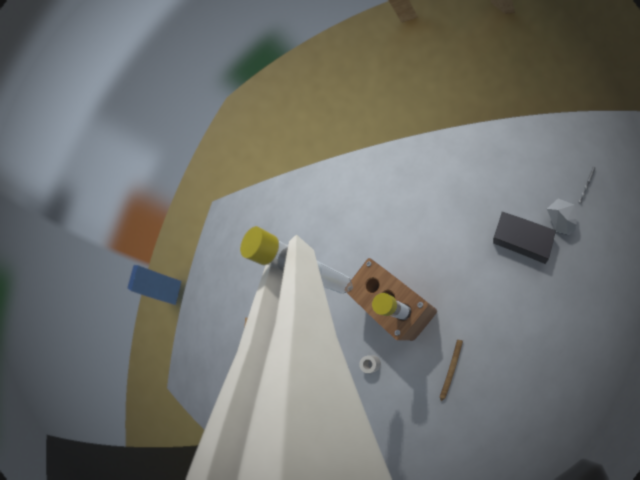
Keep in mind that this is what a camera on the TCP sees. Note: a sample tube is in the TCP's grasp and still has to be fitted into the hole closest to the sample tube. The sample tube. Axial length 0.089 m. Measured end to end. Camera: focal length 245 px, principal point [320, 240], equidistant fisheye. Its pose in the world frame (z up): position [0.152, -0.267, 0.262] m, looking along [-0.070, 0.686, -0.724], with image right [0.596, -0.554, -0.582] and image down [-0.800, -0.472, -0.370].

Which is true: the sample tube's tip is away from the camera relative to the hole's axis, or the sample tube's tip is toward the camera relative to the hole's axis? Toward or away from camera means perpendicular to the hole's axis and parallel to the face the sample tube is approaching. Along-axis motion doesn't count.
away
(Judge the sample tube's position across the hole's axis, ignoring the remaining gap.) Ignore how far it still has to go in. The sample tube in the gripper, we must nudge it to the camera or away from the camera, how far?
To the camera, 3.5 mm.
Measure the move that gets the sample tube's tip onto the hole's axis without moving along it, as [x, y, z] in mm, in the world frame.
[5.1, -2.3, 0.0]
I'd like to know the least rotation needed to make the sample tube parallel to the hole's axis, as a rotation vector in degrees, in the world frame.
[0, 0, 0]
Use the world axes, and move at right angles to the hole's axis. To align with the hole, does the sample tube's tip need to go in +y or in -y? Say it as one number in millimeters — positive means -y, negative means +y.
2.3
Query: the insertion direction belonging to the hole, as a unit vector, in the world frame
[0.00, 0.00, -1.00]
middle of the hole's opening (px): [387, 298]
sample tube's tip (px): [351, 288]
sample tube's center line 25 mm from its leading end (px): [331, 279]
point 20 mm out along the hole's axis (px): [378, 294]
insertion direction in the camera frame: [0.58, 0.37, 0.72]
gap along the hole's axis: 57.0 mm
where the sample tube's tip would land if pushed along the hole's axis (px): [381, 301]
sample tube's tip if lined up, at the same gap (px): [357, 284]
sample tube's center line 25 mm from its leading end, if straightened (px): [331, 279]
